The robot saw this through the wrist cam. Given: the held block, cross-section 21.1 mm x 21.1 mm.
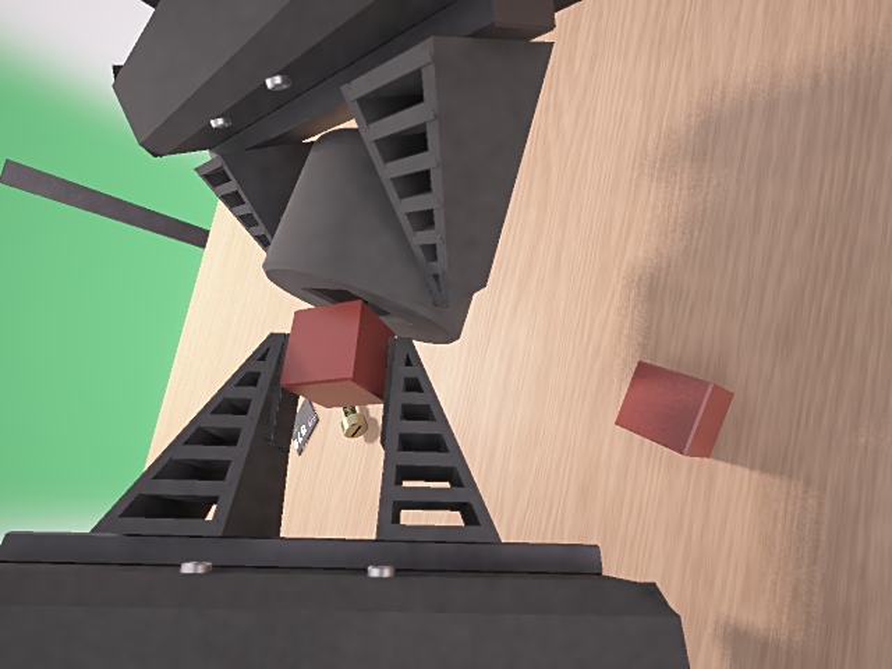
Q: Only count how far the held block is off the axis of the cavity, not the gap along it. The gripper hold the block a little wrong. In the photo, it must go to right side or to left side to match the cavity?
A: Right side
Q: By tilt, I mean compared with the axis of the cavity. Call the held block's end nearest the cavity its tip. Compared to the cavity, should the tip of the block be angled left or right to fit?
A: Right.
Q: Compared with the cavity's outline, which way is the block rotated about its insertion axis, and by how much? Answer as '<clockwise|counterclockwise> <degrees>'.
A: clockwise 19.7
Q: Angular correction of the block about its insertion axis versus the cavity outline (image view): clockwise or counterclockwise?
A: counterclockwise
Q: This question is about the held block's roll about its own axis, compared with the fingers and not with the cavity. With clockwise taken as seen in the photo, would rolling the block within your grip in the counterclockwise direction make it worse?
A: Yes
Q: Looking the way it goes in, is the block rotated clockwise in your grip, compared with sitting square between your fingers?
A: No
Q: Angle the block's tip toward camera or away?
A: toward
